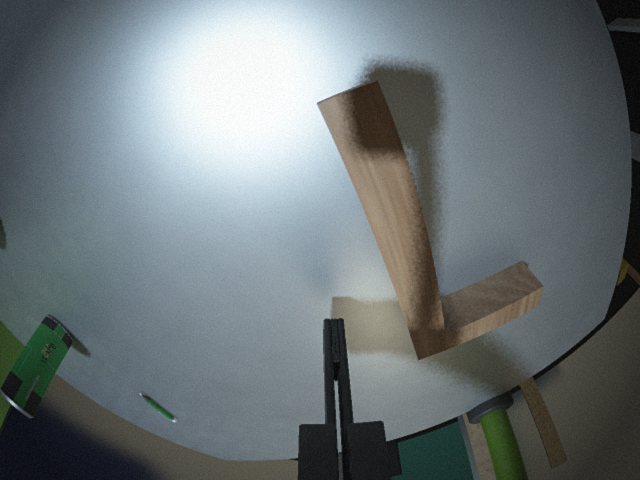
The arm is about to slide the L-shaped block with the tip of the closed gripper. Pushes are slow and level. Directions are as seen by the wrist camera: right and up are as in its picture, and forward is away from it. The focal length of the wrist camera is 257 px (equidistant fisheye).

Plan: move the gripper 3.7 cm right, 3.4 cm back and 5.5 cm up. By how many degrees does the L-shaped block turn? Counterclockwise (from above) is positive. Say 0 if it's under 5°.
-18

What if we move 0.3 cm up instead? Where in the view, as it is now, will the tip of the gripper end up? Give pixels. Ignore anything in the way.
(333, 325)

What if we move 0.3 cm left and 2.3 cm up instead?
(327, 293)
